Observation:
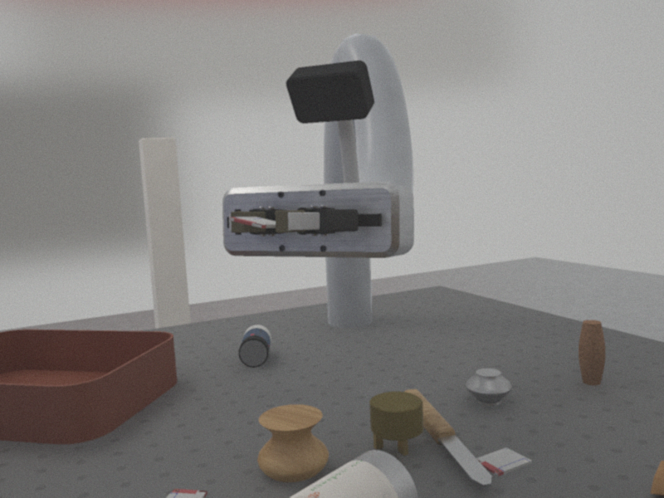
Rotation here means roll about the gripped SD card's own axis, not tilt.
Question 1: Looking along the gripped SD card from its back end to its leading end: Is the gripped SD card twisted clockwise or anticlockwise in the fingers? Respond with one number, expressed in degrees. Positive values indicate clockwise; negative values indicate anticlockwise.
-12
